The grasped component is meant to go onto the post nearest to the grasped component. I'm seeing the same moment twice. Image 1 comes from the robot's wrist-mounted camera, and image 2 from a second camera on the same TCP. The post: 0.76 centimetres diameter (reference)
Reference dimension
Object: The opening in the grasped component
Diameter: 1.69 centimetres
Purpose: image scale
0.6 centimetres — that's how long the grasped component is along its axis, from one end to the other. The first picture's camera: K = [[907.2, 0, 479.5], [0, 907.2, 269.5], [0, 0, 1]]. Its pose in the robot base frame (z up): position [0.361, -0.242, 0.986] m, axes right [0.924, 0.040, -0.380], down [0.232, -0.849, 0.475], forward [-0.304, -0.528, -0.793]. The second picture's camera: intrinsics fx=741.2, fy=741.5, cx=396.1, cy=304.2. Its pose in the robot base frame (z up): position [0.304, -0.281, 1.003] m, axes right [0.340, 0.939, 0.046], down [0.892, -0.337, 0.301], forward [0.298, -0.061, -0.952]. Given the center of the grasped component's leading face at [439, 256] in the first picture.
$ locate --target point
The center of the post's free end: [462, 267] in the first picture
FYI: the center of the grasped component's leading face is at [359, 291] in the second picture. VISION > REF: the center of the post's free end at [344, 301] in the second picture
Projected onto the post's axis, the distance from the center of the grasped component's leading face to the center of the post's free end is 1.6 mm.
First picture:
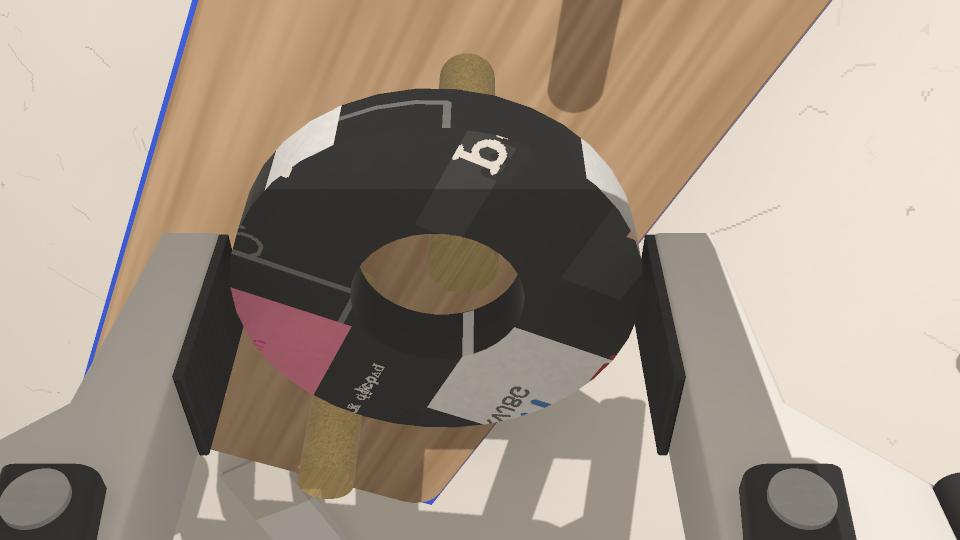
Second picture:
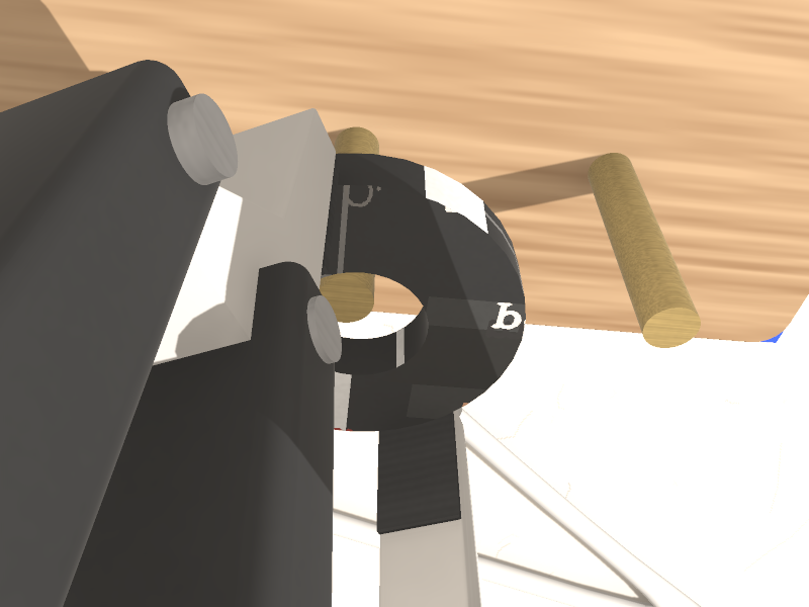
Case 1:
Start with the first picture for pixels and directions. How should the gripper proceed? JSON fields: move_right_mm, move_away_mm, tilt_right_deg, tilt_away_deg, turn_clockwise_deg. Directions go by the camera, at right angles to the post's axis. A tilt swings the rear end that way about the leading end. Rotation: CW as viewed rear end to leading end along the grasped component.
{"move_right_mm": 2.5, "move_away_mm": 2.8, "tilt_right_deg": 0, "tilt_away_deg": 0, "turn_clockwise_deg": 0}
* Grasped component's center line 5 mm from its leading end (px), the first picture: [438, 289]
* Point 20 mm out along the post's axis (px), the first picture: [459, 416]
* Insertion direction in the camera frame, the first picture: [0.00, -0.67, 0.74]
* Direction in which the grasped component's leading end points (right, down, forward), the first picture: [0.00, -0.67, 0.74]
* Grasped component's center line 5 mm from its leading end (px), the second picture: [357, 318]
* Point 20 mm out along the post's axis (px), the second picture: [335, 423]
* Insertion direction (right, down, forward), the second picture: [0.00, -0.67, 0.74]
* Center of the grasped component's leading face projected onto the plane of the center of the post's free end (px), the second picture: [359, 283]
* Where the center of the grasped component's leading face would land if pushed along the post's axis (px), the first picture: [440, 246]
